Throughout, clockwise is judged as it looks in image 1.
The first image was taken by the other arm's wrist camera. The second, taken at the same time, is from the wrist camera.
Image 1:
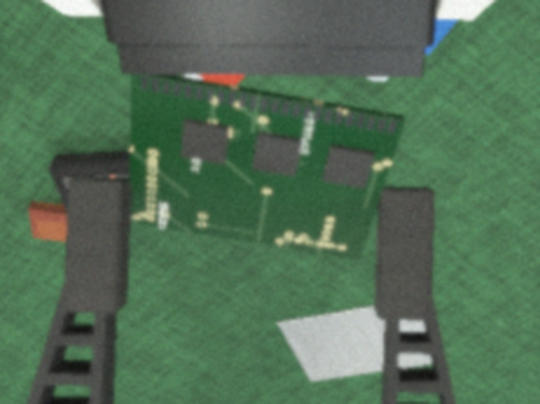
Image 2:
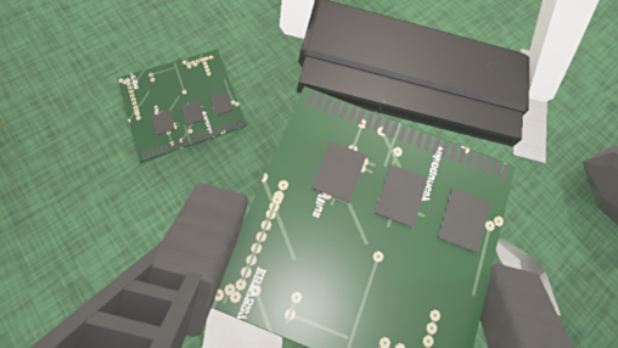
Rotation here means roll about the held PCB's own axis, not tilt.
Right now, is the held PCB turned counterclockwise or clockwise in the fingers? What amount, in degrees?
clockwise, 5°
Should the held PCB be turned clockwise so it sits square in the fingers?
no
